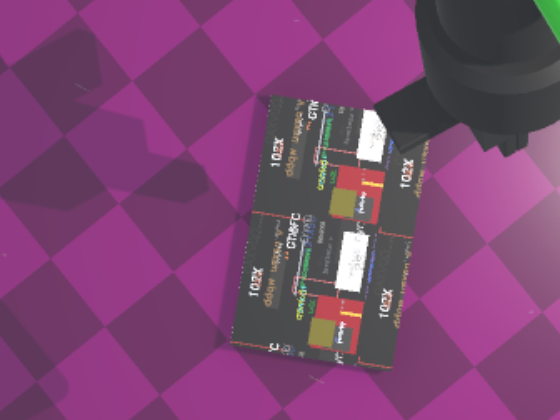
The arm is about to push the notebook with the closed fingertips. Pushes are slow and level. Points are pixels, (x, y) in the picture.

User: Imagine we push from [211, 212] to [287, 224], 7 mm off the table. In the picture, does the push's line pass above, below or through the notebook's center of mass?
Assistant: Through it

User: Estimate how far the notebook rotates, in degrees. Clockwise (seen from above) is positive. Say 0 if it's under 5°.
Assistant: 0
